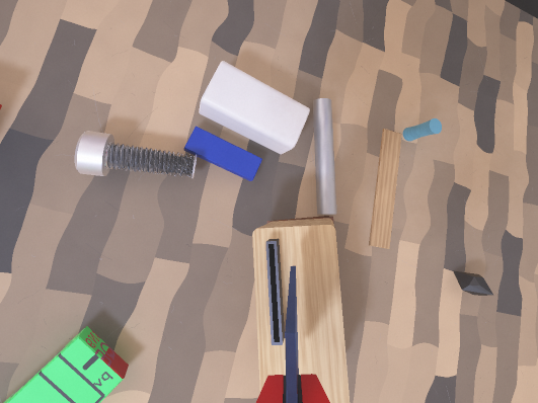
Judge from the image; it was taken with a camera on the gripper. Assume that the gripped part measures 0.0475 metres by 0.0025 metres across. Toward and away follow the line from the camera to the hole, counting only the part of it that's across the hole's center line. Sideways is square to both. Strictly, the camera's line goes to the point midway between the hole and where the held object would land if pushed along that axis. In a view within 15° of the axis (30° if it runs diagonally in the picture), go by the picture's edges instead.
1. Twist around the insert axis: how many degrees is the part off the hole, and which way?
2°, clockwise

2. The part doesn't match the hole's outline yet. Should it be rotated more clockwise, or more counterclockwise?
It should be rotated more counterclockwise.

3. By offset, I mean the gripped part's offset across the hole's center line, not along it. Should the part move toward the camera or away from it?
toward

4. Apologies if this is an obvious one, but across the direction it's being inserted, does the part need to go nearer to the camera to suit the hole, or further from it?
nearer

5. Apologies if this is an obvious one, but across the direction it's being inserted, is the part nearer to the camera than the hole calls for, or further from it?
further

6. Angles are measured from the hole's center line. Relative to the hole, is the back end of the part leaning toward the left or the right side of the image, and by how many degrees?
Toward the right side, 5 degrees

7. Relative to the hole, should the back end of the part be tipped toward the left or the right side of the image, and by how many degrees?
Toward the left side, 5 degrees

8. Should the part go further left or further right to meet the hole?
left

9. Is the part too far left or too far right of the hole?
right

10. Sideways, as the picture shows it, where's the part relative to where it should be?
Too far right

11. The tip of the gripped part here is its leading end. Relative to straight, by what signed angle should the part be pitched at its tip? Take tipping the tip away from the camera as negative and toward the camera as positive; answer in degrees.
+3°
